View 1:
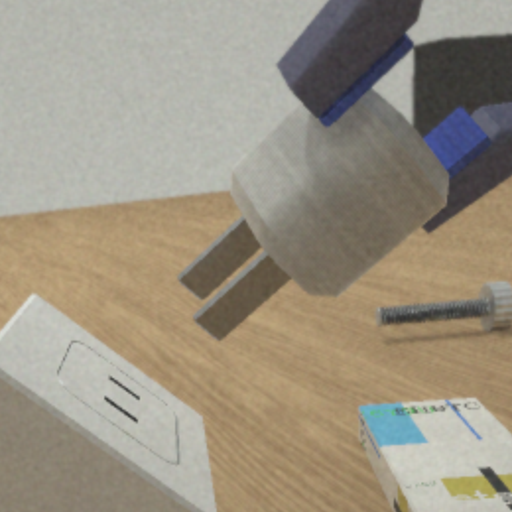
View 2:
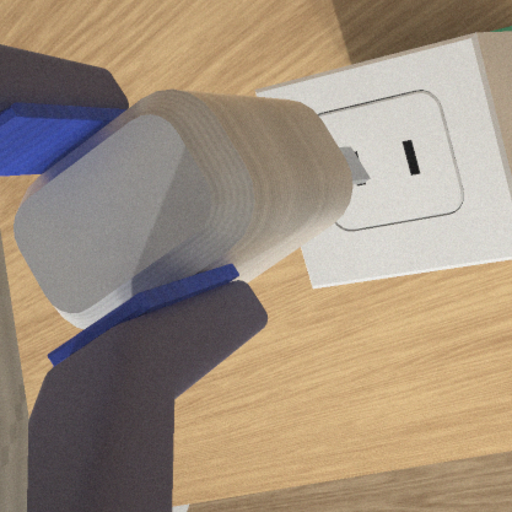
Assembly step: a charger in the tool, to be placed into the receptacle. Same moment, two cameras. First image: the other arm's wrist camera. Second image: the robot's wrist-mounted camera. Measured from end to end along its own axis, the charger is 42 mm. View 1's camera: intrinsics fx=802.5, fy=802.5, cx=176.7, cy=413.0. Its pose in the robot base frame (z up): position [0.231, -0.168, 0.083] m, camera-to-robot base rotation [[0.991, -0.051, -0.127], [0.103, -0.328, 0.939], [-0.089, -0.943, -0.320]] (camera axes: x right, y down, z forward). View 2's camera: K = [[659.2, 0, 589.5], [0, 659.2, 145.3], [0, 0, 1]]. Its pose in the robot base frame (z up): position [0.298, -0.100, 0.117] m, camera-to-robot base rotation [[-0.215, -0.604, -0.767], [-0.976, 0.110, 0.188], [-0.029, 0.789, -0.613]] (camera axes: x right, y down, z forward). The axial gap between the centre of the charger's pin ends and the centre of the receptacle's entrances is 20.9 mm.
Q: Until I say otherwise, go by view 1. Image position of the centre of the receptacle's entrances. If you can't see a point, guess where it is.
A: [122, 398]
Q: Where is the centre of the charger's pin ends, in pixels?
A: [196, 309]
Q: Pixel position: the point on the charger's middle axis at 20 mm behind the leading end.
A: [287, 226]
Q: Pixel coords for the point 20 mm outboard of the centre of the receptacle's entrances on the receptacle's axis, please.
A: [192, 310]
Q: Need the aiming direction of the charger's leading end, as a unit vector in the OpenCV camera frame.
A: [-0.72, 0.62, 0.33]
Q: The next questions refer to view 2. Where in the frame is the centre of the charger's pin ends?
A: [329, 185]
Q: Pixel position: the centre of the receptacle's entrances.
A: [383, 163]
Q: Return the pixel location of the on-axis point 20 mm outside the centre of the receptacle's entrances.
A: [319, 186]
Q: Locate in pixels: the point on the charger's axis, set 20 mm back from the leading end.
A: [250, 196]
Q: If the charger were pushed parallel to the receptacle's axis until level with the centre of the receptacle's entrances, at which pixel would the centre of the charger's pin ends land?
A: [394, 160]
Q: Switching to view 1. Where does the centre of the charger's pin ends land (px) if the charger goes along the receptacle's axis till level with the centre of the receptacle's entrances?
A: [122, 403]
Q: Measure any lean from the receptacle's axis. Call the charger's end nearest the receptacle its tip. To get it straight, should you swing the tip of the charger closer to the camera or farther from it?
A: closer
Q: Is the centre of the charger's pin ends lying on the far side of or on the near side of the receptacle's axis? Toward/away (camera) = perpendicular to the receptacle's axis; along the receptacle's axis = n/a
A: near side
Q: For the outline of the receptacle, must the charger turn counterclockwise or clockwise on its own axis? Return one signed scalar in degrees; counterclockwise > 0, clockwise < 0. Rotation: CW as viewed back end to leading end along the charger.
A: -22
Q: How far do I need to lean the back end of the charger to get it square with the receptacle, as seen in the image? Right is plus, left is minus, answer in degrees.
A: -9°
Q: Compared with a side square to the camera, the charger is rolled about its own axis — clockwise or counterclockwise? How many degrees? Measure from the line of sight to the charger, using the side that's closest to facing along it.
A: counterclockwise, 32°
